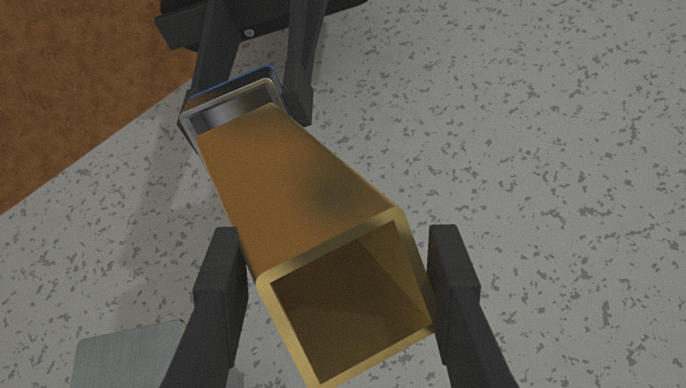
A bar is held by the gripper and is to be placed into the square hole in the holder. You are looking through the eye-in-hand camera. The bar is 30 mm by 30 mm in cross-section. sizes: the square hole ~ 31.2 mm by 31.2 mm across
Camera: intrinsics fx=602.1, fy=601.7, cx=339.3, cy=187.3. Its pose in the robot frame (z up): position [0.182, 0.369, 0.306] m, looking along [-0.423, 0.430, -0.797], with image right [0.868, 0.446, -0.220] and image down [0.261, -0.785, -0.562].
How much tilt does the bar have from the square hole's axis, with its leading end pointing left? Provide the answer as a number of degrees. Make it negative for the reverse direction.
+12
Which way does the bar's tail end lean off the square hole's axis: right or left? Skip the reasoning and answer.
Right
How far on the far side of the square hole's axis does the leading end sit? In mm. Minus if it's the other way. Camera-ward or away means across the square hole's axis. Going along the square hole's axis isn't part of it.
-0.9
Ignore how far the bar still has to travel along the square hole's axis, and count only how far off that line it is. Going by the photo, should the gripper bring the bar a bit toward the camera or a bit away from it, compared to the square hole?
A bit away from the camera, 0.9 mm.
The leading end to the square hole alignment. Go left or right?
Left
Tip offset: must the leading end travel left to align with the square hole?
Yes
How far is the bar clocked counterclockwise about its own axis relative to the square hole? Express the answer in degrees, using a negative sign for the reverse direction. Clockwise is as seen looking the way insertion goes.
-2
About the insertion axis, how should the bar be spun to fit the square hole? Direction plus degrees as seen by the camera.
CCW 2°
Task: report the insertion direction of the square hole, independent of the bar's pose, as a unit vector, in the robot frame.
[-0.57, 0.66, -0.50]
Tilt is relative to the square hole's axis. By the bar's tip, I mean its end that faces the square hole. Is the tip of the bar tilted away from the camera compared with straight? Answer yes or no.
yes
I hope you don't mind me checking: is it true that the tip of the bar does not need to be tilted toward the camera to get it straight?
No
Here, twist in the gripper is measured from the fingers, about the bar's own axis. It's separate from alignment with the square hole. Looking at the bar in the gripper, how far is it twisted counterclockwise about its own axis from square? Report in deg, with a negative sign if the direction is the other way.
+21
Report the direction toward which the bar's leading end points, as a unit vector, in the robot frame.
[-0.73, 0.49, -0.48]
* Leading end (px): [252, 157]
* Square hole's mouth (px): [245, 140]
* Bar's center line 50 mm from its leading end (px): [285, 205]
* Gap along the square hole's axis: 20.1 mm
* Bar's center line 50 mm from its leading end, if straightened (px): [244, 219]
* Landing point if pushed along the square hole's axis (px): [254, 139]
